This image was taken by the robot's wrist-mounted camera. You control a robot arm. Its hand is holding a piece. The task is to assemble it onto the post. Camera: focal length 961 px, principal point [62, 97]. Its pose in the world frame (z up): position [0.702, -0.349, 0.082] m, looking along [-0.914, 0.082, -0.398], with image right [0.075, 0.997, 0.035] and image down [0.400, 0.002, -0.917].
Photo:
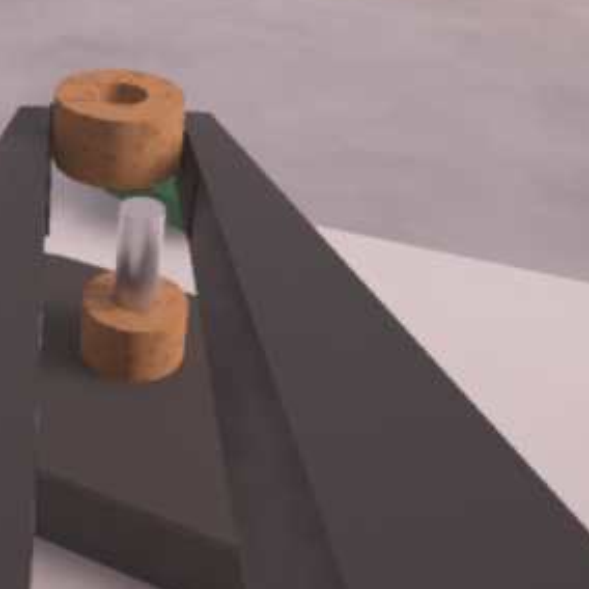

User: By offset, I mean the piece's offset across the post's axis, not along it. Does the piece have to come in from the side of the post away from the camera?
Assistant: No

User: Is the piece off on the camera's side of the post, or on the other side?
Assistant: the camera's side

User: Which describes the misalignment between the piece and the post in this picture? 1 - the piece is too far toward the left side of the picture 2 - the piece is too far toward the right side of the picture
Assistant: 1

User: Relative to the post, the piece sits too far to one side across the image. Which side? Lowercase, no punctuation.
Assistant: left

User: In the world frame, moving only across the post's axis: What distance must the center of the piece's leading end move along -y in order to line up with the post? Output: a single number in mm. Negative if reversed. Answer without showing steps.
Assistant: -8.0

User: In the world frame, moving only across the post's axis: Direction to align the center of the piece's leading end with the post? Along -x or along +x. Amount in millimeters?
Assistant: -x, 16.6 mm

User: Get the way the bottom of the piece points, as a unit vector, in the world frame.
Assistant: [0.00, 0.00, -1.00]

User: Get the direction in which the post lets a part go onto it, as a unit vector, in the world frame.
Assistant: [0.00, 0.00, -1.00]

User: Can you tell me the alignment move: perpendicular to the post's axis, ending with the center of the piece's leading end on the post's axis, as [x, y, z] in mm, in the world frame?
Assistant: [-16.6, 8.0, 0.0]
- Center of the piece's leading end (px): [115, 160]
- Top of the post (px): [142, 208]
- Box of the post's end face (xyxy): [119, 197, 165, 219]
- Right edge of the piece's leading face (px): [179, 165]
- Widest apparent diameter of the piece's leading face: 127 px
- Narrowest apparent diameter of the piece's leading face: 58 px
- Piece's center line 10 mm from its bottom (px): [119, 101]
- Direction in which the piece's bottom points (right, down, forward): [-0.03, 0.92, 0.40]
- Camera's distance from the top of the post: 17.4 cm

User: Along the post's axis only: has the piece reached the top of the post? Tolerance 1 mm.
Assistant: No
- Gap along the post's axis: 18.3 mm
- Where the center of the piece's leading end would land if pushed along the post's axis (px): [109, 260]
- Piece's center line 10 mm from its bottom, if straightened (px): [119, 101]
